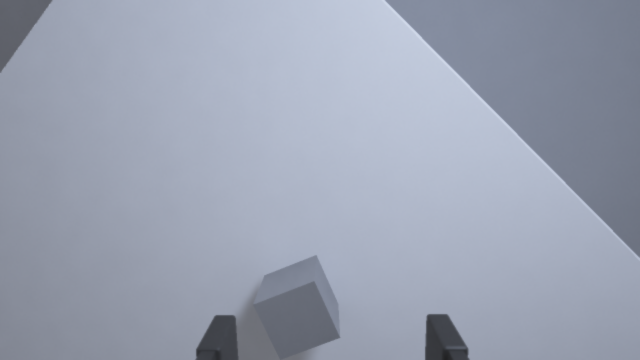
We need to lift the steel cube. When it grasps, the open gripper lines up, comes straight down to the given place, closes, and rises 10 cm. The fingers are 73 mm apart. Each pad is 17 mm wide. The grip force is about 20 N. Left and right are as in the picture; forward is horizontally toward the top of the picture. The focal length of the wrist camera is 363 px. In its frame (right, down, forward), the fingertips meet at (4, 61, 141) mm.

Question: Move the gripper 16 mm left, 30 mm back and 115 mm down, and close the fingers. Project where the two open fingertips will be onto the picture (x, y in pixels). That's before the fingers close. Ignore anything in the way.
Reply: (256, 277) and (357, 277)

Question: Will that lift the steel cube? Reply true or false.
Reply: true

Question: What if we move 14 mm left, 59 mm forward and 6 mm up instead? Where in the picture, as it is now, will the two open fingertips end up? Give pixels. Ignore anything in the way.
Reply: (186, 193) and (398, 190)

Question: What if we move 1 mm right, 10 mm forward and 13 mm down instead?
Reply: (245, 298) and (419, 297)
